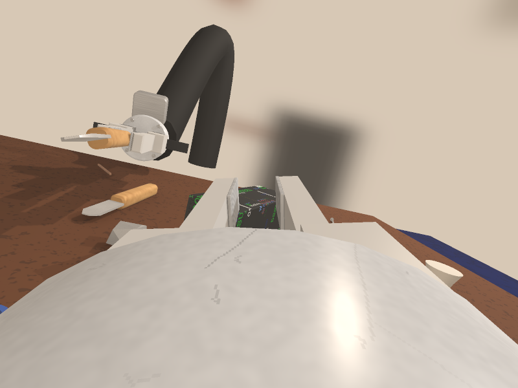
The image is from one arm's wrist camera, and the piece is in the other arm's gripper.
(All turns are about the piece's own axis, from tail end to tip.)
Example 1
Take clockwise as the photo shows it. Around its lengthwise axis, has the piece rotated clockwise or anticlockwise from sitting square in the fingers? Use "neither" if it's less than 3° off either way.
Anticlockwise
